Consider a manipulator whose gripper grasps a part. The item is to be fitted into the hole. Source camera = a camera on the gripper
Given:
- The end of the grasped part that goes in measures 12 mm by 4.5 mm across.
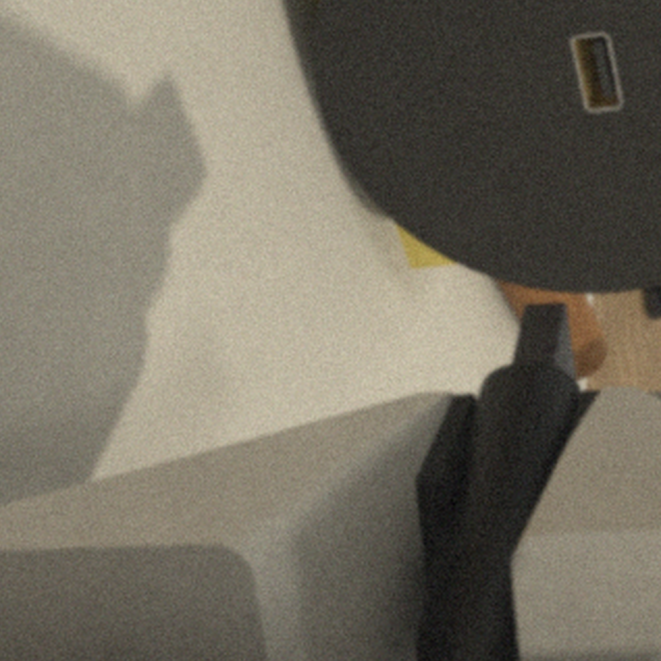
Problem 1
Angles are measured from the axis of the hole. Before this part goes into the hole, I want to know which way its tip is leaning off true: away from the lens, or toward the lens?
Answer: Away from the lens

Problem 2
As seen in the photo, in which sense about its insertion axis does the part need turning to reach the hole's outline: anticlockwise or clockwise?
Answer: anticlockwise

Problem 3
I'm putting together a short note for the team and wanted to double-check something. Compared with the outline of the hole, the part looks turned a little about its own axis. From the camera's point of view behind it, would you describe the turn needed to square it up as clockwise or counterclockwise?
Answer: Counterclockwise

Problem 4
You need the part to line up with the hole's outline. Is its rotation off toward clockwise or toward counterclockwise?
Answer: It's off toward clockwise.
